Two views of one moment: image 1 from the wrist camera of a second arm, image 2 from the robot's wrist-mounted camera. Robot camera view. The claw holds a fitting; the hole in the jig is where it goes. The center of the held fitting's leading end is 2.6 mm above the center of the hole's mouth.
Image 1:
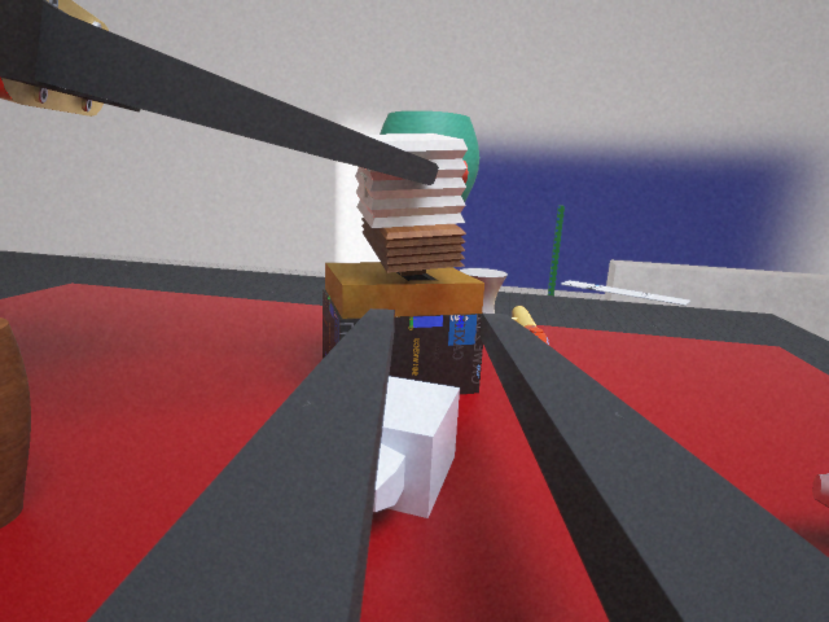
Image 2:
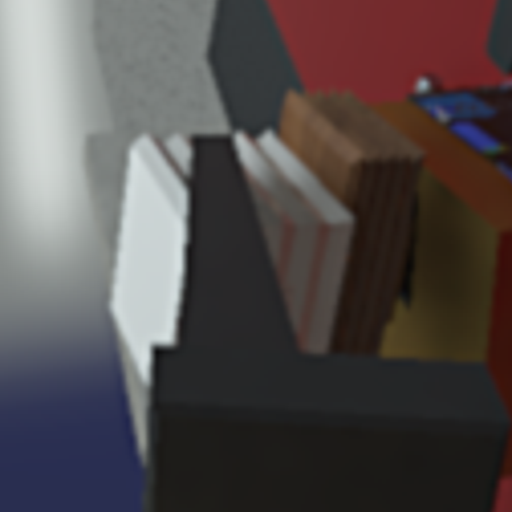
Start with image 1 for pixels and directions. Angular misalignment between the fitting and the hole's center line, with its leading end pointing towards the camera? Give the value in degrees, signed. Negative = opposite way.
-8
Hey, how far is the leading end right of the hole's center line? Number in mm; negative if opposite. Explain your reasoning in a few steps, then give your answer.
Leading end at [406, 266], hole at [413, 274]
Gap along the axis ≈ 2.6 mm
Pushed straight in, it lands at [406, 273]
Its miss has a component of 7.1 px left
Scale that way ≈ 2.52 px/mm
Offset = 7.1 / 2.52 = 2.8 mm
So: -2.8
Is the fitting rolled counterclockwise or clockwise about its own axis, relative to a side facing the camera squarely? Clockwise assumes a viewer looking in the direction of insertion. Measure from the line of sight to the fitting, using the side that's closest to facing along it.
counterclockwise
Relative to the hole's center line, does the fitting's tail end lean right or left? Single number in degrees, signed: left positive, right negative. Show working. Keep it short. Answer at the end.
Leading end at [406, 266]
30 mm back along its center line: [406, 190]
If it were straight, that would be at [410, 189]
The difference has a component of 3.7 px left
At about 2.64 px/mm, that's 3.7 / 2.64 = 1.4 mm
Its tail end leans asin(1.4 / 30) = 3° that way, so its leading end points right
So: 3
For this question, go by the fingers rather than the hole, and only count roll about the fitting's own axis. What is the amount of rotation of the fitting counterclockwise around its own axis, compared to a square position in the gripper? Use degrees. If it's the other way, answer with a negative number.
0
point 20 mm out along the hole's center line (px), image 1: [416, 223]
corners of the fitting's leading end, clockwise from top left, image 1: [390, 259], [411, 258], [425, 274], [401, 276]
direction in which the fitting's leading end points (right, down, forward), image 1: [0.00, 0.92, 0.39]
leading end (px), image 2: [391, 258]
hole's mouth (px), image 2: [399, 237]
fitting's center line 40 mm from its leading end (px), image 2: [192, 271]
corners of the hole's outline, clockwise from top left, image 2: [391, 171], [416, 195], [408, 304], [384, 276]
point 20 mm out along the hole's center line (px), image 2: [299, 250]
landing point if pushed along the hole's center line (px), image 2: [403, 256]
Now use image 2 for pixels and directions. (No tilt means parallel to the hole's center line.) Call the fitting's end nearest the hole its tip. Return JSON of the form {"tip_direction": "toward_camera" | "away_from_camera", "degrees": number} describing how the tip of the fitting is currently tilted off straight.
{"tip_direction": "away_from_camera", "degrees": 8}
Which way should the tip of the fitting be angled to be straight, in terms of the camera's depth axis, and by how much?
Toward the camera, 8°
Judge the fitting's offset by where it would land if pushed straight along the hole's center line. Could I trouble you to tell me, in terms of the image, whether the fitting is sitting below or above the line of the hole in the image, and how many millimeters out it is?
Below, 3.5 mm
